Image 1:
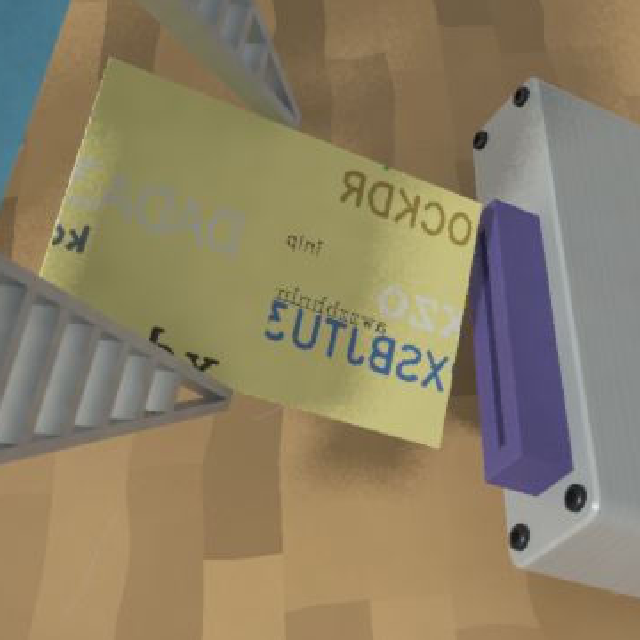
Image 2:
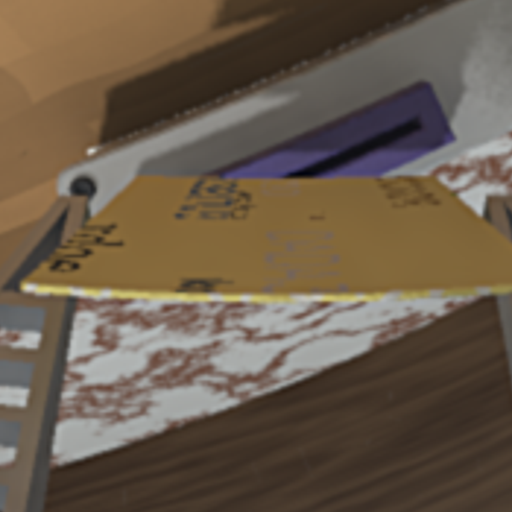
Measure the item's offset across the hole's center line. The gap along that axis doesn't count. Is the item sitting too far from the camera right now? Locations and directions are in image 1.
Yes
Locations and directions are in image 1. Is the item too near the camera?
No
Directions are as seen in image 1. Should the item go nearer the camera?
Yes
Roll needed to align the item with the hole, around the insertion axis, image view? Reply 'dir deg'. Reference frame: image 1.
ccw 24
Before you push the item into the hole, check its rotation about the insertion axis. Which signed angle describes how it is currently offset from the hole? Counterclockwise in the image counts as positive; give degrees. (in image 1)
-24°
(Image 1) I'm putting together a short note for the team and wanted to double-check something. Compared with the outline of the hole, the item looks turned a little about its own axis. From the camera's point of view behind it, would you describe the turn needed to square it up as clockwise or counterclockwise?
Counterclockwise
